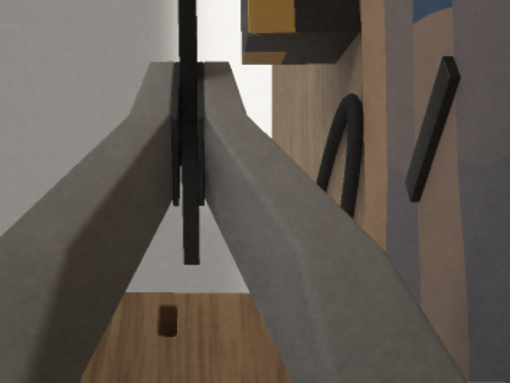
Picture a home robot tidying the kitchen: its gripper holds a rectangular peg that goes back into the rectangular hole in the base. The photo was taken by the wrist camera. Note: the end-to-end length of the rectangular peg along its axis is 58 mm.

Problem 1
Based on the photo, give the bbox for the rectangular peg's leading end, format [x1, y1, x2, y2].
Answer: [183, 240, 199, 265]
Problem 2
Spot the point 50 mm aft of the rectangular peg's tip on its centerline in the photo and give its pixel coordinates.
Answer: (187, 18)
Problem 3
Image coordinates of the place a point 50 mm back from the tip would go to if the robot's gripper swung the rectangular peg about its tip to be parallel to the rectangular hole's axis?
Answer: (188, 18)
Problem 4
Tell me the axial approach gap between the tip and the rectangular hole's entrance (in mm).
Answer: 17.2 mm
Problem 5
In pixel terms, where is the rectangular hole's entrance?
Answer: (168, 320)
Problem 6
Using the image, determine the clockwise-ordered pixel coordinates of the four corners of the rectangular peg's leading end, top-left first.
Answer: (184, 240), (199, 240), (199, 265), (183, 265)
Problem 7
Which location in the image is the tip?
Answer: (191, 252)
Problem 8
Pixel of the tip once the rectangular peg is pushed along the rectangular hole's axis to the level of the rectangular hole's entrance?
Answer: (193, 320)
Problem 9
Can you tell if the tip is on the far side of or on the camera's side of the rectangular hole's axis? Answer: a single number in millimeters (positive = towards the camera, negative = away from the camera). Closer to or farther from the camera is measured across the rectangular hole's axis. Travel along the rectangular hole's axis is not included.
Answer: 0.4
